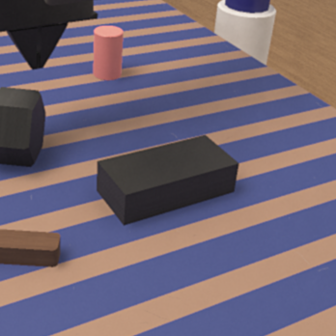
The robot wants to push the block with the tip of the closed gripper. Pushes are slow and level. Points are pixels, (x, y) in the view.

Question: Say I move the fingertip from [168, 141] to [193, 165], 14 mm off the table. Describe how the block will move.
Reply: It slides, and turns clockwise by about 20° (seen from above).
